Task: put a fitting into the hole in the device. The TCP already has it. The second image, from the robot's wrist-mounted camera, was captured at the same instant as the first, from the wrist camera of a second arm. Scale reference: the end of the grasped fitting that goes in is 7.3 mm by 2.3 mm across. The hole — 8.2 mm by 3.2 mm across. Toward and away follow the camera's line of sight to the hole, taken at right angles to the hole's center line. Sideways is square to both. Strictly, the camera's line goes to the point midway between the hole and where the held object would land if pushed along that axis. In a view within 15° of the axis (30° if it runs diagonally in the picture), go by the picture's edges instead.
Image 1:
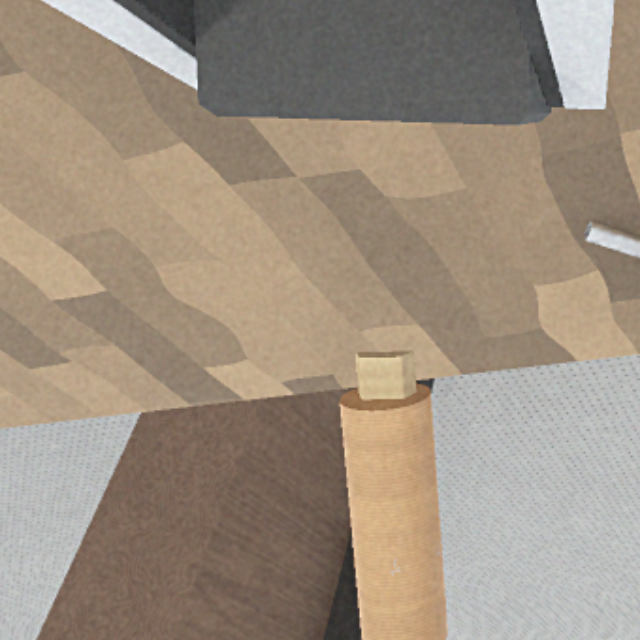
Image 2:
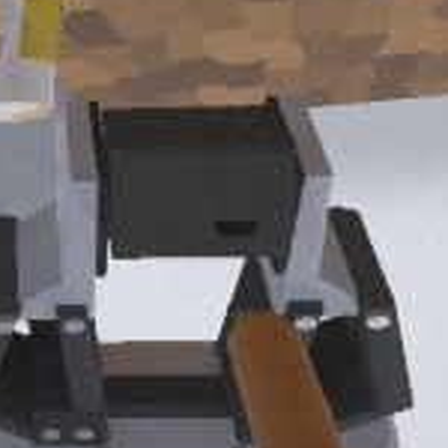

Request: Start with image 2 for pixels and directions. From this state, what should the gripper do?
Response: Tilt the fitting's tail end 4 degrees to the far side, pivoting on its tip. Shift the fitting 2.5 mm right and 6.0 mm to the far side. Then slide it straight in.
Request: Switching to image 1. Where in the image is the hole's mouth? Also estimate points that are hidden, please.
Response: (327, 118)
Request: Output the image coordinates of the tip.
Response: (382, 354)
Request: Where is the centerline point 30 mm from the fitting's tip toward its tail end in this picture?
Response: (400, 571)
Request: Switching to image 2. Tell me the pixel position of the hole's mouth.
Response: (237, 228)
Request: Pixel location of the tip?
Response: (256, 318)
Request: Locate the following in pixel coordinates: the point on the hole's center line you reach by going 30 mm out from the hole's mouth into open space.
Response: (284, 345)
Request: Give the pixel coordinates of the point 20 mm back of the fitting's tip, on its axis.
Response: (288, 415)
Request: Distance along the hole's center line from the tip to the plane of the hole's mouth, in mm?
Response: 29.2 mm
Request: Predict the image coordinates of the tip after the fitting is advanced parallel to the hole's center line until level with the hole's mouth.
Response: (214, 207)
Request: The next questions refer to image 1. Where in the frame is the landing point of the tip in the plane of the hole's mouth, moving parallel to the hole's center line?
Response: (378, 118)
